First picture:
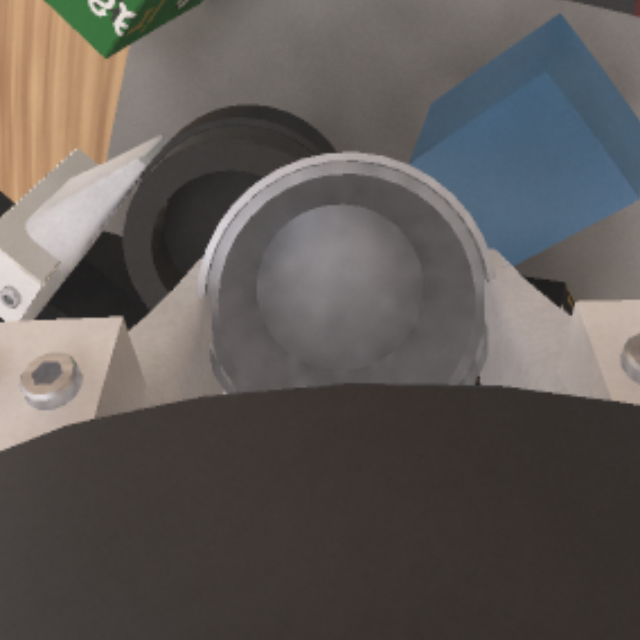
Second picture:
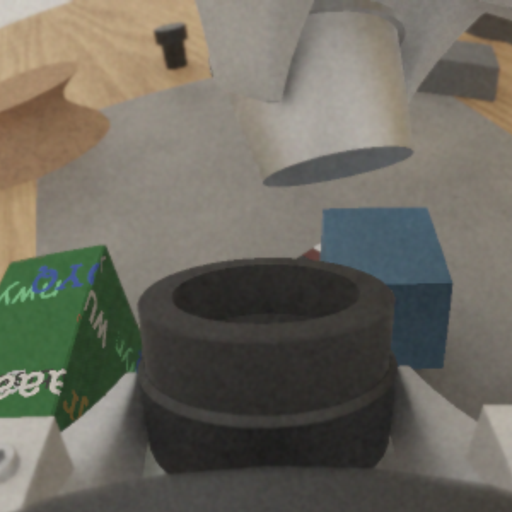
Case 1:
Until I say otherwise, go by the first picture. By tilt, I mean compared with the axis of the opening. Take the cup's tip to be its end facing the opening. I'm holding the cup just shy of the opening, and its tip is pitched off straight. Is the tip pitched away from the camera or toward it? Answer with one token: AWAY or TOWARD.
AWAY

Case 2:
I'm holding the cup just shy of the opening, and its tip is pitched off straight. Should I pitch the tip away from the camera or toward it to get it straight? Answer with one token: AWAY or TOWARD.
TOWARD

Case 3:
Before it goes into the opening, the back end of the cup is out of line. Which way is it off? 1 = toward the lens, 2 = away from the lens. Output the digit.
1

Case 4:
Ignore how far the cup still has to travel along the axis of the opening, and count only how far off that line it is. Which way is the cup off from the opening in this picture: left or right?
right

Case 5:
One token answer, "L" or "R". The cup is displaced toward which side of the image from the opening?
R

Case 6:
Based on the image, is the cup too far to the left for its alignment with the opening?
No

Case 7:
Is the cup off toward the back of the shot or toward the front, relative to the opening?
Toward the front

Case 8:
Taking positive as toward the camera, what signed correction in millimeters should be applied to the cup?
-5.6 mm
